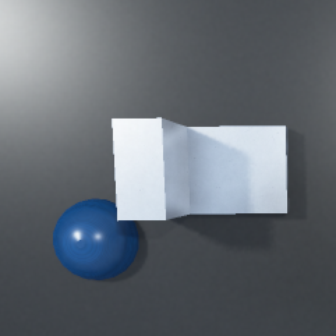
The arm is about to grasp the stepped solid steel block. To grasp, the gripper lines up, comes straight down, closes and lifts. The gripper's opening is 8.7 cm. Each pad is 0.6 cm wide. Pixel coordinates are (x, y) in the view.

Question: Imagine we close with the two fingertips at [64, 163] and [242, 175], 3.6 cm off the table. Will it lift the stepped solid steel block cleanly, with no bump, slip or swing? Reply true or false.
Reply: true
